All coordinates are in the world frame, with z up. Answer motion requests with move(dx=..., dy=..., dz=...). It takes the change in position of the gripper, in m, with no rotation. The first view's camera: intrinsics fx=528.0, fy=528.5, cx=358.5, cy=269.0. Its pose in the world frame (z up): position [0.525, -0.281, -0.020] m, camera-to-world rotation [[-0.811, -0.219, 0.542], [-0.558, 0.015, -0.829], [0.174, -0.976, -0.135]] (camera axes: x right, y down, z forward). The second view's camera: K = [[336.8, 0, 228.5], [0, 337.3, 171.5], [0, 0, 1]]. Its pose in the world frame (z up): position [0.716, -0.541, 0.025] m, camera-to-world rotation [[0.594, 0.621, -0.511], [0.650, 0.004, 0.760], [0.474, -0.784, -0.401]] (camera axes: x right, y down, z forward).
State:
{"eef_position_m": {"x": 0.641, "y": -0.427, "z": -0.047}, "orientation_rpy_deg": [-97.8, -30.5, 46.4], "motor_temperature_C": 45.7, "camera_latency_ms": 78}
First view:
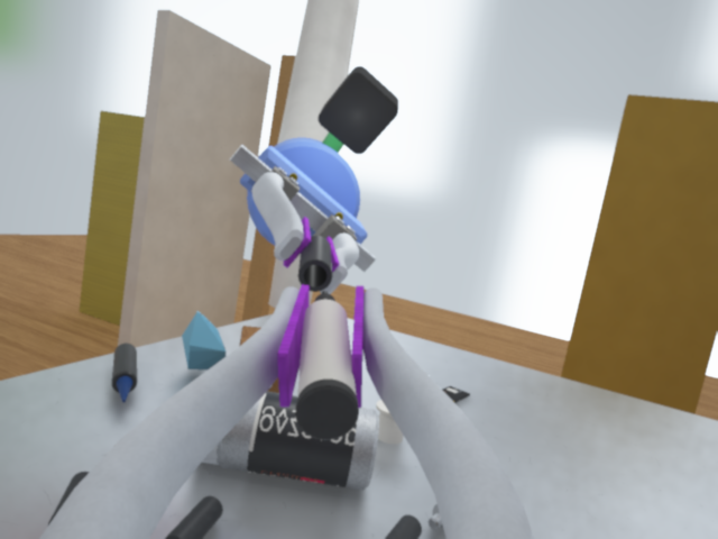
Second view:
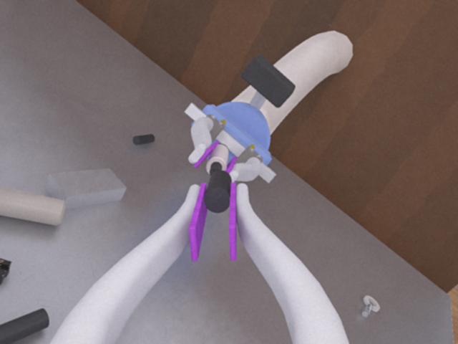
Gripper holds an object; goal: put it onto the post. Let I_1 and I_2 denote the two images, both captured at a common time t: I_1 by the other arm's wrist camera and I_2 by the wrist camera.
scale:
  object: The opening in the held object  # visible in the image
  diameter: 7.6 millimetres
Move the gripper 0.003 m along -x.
move(dx=-0.003, dy=0.000, dz=0.000)
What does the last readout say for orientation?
[-97.8, -30.5, 46.4]
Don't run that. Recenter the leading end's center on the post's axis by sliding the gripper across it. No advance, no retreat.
move(dx=-0.002, dy=-0.002, dz=-0.002)
